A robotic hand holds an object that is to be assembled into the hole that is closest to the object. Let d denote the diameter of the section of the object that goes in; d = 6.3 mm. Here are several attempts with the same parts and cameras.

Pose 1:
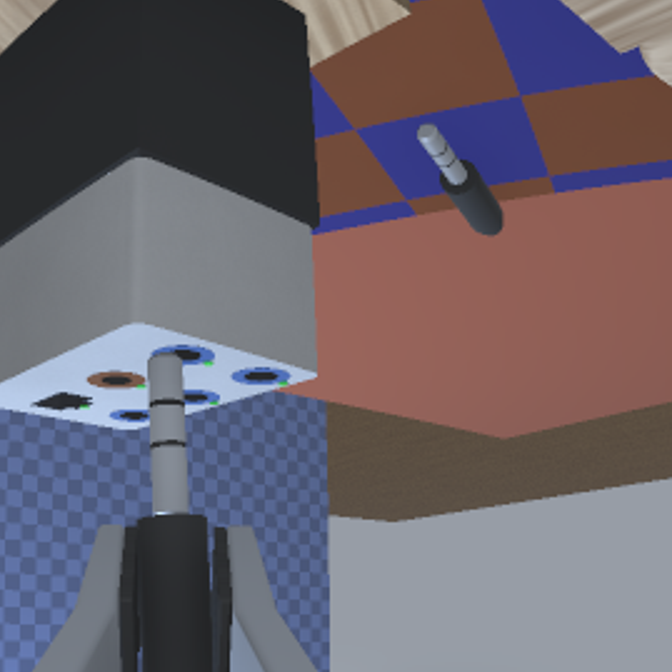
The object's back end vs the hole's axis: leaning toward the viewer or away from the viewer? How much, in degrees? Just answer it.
0°

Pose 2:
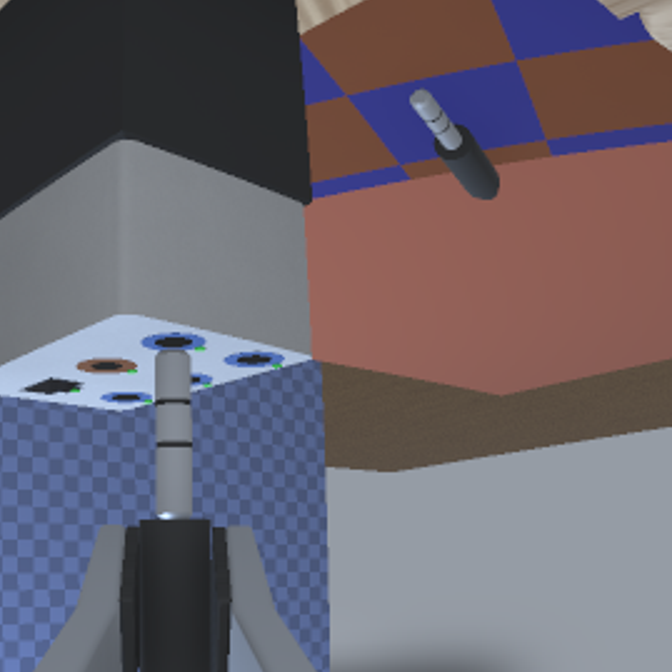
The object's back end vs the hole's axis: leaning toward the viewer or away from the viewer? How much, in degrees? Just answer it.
Away, 3°

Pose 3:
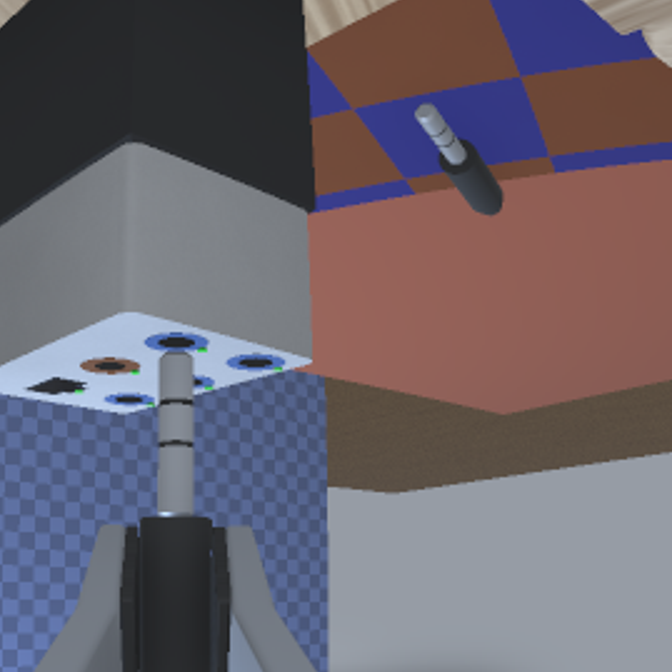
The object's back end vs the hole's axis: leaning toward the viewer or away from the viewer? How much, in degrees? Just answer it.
0°

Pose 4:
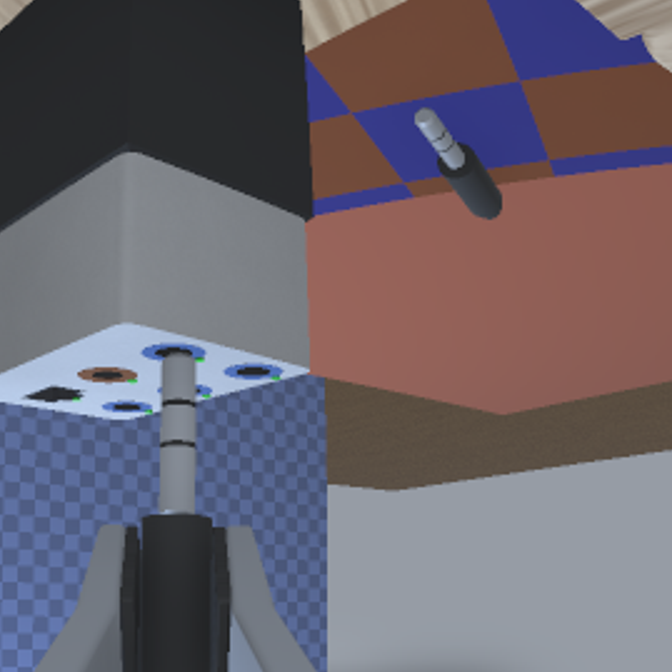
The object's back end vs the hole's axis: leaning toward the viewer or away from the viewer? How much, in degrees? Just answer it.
Toward, 3°

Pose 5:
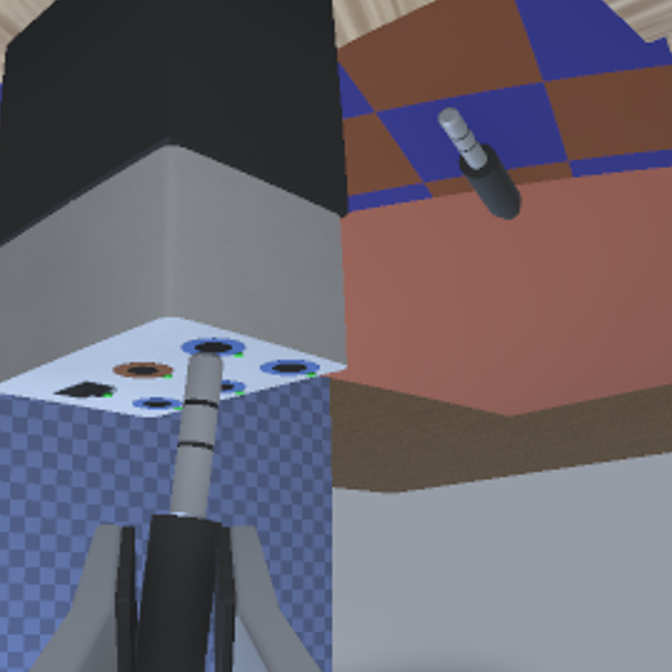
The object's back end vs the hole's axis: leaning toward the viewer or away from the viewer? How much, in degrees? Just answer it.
0°

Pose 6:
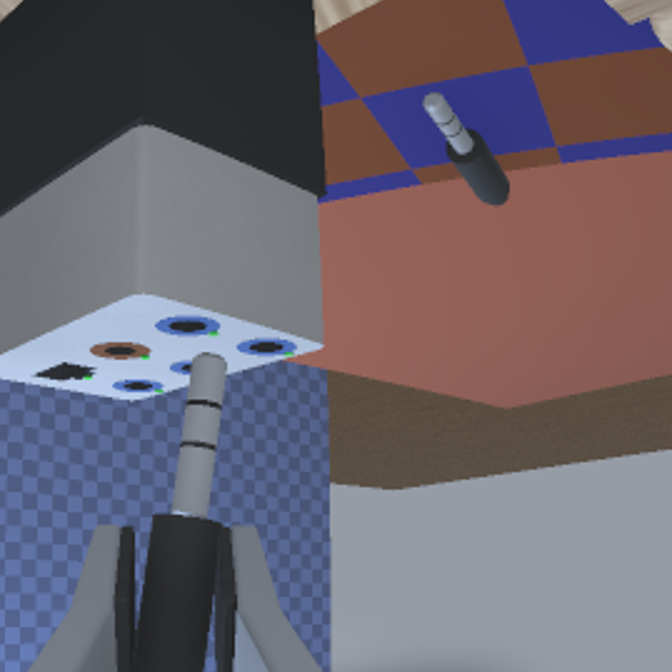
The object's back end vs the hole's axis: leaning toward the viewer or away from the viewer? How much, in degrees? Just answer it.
Toward, 1°
